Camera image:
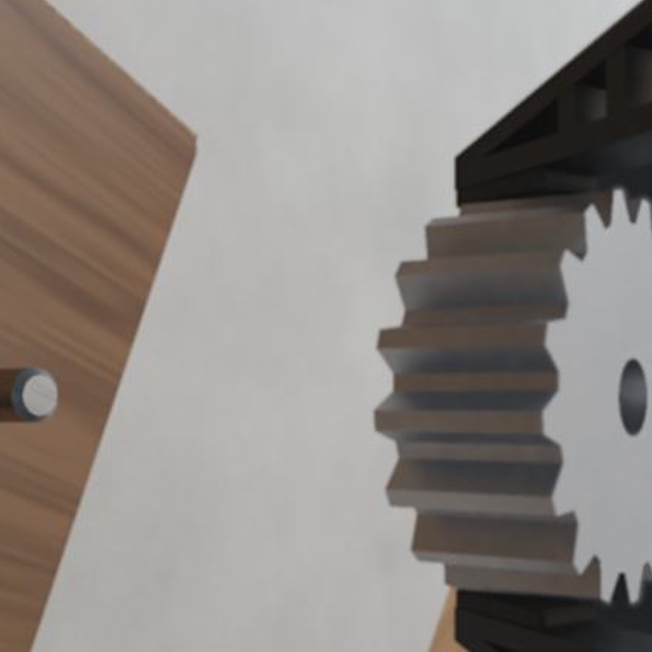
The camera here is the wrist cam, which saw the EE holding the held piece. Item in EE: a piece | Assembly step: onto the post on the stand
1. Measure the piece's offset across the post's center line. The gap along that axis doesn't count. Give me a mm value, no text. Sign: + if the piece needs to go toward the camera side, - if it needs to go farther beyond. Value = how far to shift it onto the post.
1.3
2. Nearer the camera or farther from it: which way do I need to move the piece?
Nearer the camera.
